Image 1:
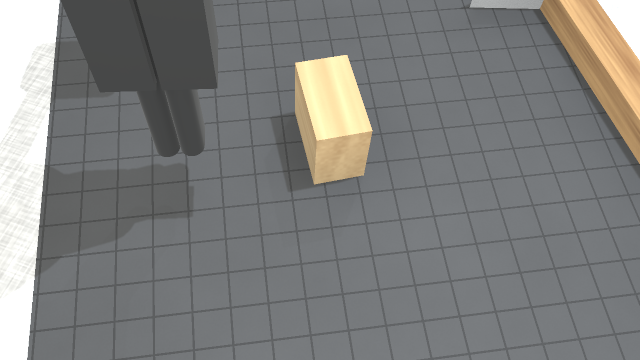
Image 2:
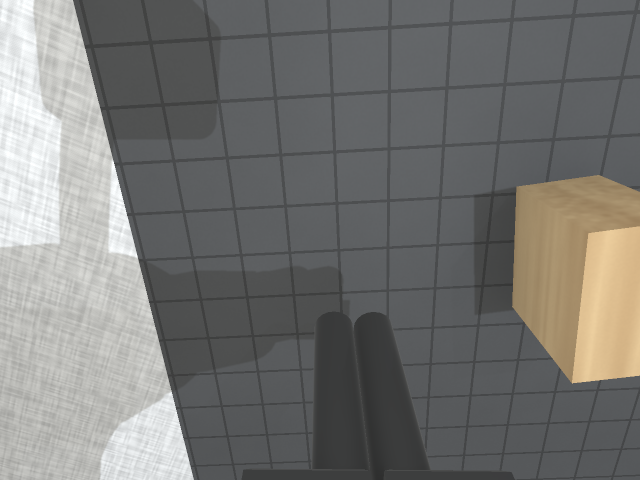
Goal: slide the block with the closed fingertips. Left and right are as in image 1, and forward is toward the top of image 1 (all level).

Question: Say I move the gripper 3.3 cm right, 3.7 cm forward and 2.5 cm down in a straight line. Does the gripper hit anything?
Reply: No.
